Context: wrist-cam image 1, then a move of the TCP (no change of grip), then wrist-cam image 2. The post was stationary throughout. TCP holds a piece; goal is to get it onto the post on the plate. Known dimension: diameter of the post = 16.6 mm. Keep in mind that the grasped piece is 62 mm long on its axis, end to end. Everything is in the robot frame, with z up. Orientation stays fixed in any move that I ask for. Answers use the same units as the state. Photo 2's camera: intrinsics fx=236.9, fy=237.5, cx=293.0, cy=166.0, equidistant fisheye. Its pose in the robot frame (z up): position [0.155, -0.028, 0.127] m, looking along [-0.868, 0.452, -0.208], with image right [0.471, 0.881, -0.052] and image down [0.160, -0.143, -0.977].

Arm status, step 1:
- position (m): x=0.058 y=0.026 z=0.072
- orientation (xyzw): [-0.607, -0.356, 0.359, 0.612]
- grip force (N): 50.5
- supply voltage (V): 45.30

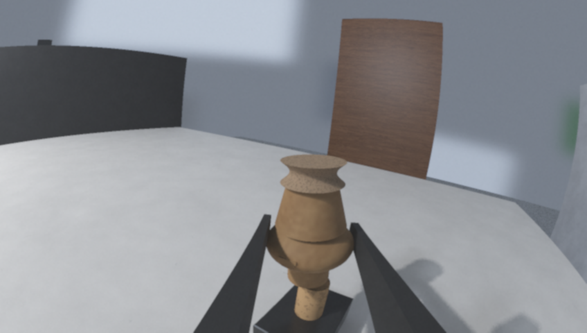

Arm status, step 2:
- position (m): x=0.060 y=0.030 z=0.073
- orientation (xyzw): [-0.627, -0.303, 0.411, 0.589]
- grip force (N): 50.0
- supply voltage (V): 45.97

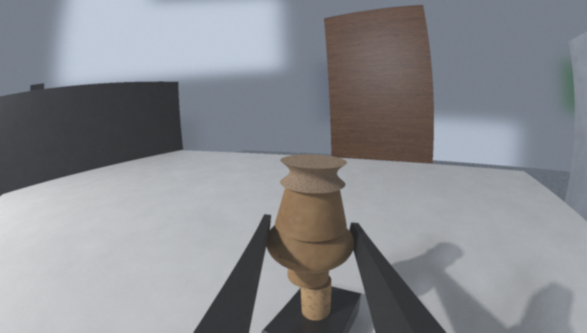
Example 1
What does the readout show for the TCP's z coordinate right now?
0.073
